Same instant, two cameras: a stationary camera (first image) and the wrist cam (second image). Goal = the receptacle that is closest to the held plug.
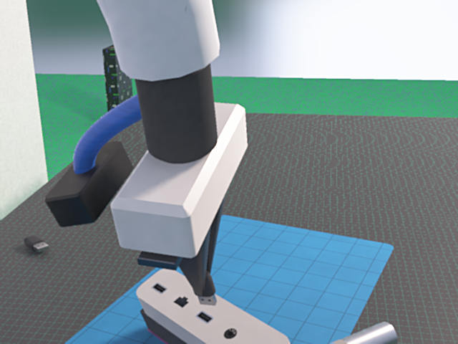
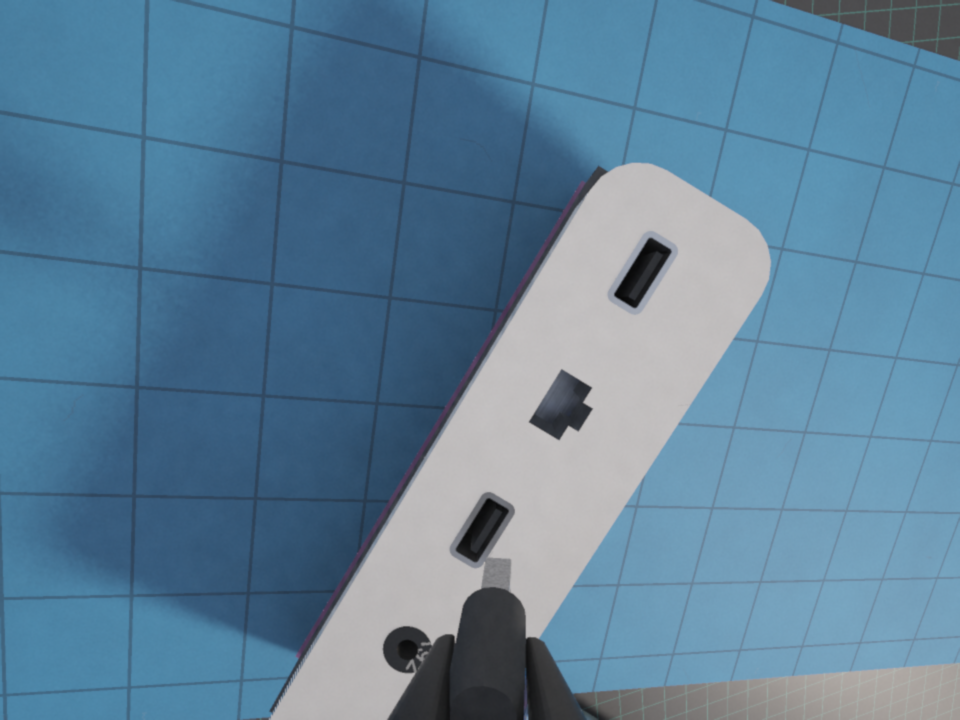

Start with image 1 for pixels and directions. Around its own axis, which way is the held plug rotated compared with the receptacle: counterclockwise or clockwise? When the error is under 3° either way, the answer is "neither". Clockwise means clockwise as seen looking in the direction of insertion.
Counterclockwise
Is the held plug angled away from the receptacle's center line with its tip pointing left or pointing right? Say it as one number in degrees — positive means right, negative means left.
-2
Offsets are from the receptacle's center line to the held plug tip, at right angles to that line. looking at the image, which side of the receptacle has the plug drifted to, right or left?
right
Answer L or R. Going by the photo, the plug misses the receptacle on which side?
R
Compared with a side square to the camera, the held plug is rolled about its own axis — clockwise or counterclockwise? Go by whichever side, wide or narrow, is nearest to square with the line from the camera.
Clockwise
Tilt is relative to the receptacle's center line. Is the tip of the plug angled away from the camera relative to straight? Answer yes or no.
yes
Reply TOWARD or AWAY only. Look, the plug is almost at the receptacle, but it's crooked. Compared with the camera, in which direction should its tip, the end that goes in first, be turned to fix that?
TOWARD
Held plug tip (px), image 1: (208, 302)
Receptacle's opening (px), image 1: (204, 317)
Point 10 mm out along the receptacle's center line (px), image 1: (200, 307)
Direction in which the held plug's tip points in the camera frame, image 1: [0.19, 0.78, 0.60]
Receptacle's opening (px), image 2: (482, 530)
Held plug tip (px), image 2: (497, 589)
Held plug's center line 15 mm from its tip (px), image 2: (492, 646)
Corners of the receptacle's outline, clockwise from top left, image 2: (487, 496), (510, 510), (476, 563), (454, 550)
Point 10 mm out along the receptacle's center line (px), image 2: (480, 552)
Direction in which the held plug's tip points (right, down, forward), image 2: [0.09, -0.18, 0.98]
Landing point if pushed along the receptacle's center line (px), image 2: (497, 559)
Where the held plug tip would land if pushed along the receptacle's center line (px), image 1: (213, 314)
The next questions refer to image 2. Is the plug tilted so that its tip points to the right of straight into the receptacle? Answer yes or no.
yes
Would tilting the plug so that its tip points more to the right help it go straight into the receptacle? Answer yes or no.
no
